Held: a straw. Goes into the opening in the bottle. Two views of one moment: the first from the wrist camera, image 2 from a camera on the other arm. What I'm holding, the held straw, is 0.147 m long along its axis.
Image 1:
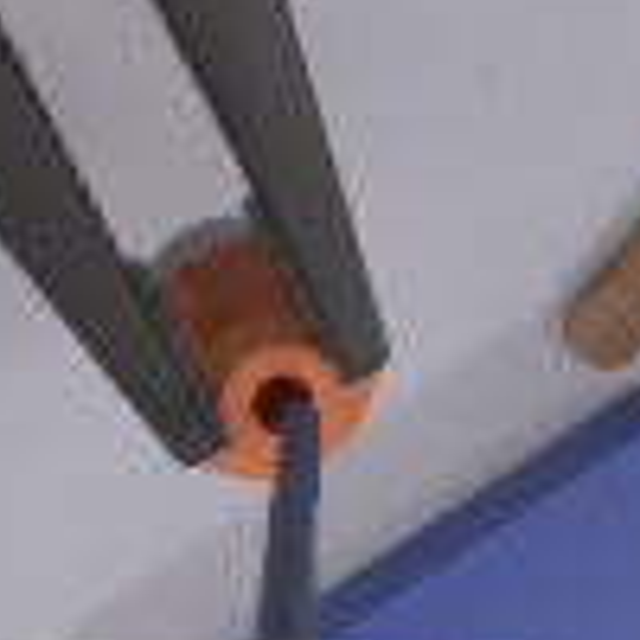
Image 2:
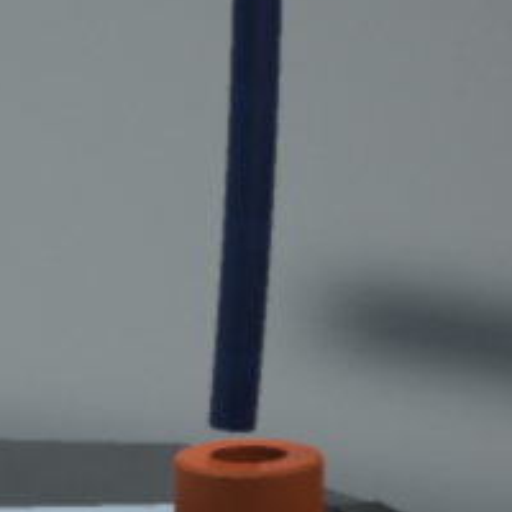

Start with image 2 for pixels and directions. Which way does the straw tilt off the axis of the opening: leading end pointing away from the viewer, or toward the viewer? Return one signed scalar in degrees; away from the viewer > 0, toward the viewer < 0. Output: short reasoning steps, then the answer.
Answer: If it were straight, the straw would be seen about 78° from end-on
It's seen about 77° from end-on
Its back end leans 78 - 77 = 1° toward the viewer, so its leading end points away from the viewer
=> 1
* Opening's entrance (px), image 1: (283, 405)
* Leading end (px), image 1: (300, 418)
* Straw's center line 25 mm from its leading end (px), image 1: (297, 462)
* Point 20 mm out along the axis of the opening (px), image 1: (300, 437)
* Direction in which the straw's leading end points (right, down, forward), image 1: [0.00, -0.19, 0.98]
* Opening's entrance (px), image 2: (248, 454)
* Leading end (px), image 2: (232, 426)
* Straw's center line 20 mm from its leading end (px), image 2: (248, 204)
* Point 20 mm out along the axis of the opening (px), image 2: (242, 229)
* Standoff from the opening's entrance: 2.2 mm
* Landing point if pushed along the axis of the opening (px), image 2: (232, 450)
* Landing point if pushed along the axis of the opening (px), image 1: (298, 414)

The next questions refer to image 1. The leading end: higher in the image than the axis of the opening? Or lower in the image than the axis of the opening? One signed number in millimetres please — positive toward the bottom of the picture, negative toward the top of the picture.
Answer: 1.0

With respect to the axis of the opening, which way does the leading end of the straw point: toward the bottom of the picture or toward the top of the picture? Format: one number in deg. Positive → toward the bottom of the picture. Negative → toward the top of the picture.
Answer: 0

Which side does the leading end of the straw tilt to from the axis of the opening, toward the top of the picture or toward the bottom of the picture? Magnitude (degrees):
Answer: 0 degrees
